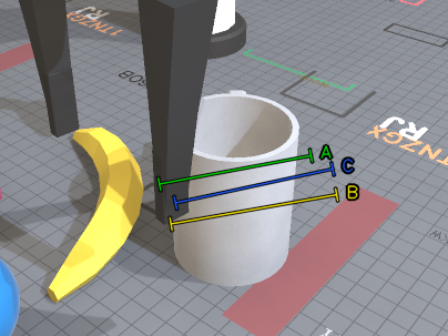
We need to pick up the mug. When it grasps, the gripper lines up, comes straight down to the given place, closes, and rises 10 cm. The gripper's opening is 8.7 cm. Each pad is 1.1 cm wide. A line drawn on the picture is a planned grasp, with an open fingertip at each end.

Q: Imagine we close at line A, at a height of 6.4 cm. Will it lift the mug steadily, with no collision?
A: Yes
